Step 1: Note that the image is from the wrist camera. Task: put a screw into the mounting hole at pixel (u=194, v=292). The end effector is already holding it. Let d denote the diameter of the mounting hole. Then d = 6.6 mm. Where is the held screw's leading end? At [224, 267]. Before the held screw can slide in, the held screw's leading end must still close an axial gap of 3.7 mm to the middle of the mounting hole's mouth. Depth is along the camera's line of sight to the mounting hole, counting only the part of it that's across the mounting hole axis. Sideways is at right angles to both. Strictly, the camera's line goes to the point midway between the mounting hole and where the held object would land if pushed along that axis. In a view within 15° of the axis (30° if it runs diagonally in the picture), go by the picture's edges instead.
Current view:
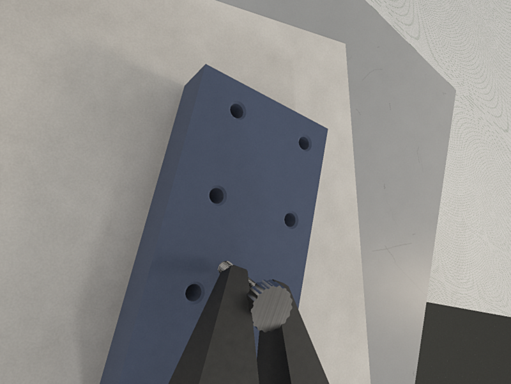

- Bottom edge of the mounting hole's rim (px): [191, 301]
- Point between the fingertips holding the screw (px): [255, 276]
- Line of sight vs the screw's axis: 30.2°
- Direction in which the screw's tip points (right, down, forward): [-0.46, -0.14, 0.88]
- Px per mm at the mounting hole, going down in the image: 2.8
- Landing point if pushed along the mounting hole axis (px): [220, 267]
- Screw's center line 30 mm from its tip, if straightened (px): [267, 275]
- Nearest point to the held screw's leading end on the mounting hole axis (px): [198, 294]
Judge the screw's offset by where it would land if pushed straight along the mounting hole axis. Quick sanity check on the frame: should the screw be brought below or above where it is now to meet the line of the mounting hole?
Below
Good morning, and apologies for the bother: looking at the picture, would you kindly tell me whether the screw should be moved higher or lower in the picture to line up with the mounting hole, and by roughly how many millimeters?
Lower, by 12 mm
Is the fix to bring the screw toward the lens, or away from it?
Toward the lens, 8 mm.
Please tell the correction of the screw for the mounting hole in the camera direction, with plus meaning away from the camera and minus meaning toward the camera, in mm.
-8 mm
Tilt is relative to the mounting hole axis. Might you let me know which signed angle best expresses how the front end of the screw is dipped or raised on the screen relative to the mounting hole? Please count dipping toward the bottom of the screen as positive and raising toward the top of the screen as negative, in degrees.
-14.2°
